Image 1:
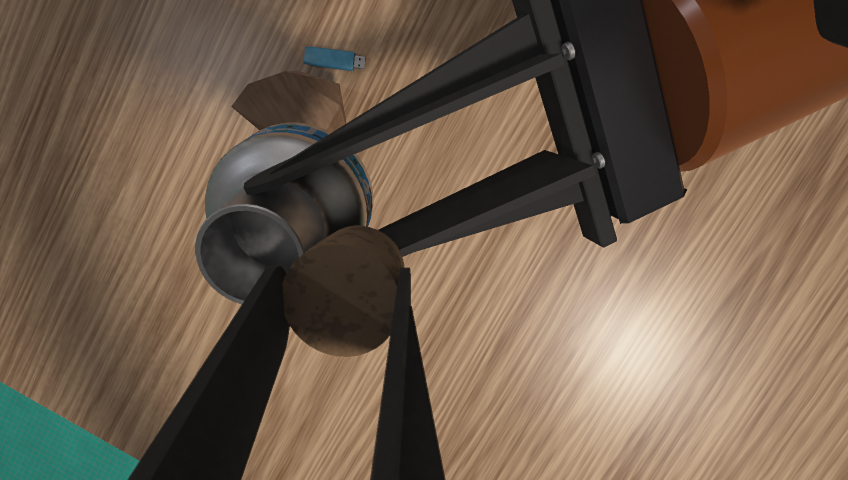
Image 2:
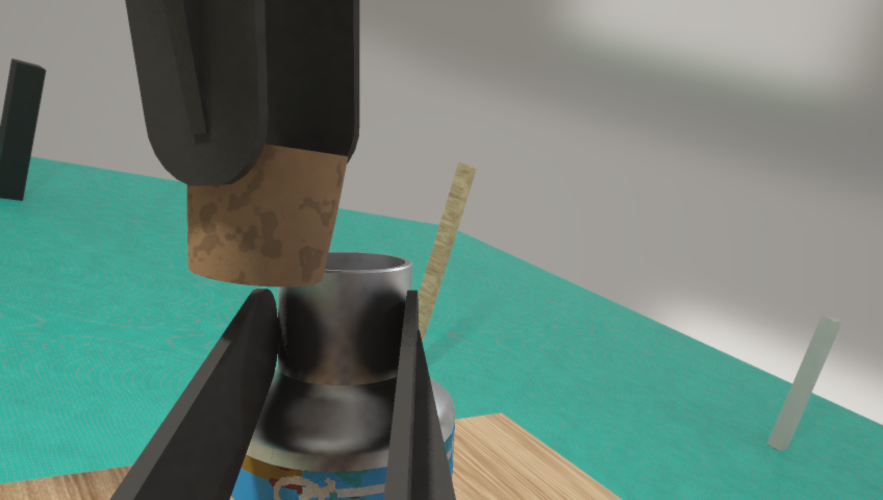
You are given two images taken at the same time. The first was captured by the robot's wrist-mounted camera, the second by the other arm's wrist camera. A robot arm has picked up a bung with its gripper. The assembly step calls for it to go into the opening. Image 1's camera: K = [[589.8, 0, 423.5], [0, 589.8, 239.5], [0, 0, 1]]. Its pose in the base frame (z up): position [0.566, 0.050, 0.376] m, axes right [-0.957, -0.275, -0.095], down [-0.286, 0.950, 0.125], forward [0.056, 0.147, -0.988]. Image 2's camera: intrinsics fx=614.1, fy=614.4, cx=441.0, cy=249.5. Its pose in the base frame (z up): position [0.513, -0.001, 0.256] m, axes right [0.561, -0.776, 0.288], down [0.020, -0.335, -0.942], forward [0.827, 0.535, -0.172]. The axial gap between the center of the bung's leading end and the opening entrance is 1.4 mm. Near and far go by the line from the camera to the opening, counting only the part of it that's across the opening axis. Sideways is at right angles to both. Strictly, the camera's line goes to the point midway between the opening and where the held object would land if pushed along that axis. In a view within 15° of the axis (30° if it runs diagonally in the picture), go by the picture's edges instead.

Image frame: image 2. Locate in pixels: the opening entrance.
(346, 260)
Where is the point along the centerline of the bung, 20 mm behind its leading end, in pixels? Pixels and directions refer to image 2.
(268, 164)
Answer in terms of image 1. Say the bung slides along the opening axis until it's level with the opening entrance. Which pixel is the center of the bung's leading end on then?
(361, 266)
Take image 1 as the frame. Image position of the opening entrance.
(249, 257)
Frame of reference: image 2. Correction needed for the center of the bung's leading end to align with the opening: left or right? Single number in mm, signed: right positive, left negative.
17.9
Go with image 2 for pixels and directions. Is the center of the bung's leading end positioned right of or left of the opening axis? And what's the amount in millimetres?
Left, 17.9 mm
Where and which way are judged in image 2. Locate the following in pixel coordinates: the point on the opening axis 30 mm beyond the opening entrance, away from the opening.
(348, 128)
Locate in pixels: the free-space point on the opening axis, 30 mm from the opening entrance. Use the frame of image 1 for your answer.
(206, 311)
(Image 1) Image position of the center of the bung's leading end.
(360, 268)
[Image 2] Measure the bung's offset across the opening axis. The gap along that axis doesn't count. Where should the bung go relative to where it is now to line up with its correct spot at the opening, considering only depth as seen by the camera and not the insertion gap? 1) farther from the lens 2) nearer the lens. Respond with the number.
1
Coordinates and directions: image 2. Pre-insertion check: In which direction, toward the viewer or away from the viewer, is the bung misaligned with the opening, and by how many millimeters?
Toward the viewer, 24.7 mm
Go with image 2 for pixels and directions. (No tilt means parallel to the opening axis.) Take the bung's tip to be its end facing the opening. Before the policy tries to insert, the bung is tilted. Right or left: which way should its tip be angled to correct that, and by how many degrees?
Right, 6 degrees
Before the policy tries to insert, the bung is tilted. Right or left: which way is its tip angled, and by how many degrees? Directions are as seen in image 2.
Left, 6 degrees
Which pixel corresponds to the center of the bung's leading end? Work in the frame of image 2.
(257, 272)
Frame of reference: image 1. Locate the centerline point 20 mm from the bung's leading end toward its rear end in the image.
(343, 296)
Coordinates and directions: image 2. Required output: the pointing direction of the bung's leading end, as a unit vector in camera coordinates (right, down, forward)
[-0.14, 0.98, 0.12]
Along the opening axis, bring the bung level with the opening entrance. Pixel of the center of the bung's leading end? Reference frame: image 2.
(257, 279)
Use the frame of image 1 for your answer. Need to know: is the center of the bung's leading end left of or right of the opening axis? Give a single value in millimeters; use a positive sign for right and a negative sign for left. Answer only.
26.9
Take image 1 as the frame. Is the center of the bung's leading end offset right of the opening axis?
Yes
